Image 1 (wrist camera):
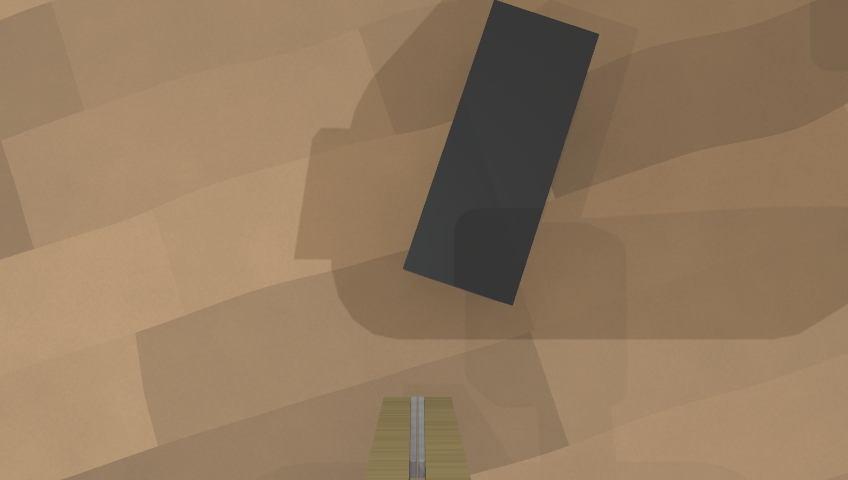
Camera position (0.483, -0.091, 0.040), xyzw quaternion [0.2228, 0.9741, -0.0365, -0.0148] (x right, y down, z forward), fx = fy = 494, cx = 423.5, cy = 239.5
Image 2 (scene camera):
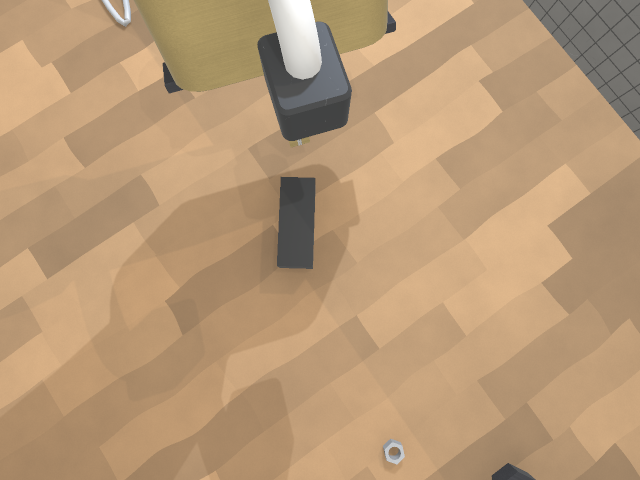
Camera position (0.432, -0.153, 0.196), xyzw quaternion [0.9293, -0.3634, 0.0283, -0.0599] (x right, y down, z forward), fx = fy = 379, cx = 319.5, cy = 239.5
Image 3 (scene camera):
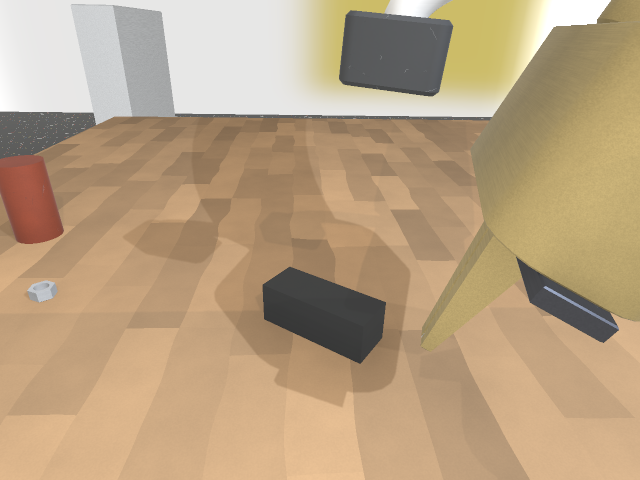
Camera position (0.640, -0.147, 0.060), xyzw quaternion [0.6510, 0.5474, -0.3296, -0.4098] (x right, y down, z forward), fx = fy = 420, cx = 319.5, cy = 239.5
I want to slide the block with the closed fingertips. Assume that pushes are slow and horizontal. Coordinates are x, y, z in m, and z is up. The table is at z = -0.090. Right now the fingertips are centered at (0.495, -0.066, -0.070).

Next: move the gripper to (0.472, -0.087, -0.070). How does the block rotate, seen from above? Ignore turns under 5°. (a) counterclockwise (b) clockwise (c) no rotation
c
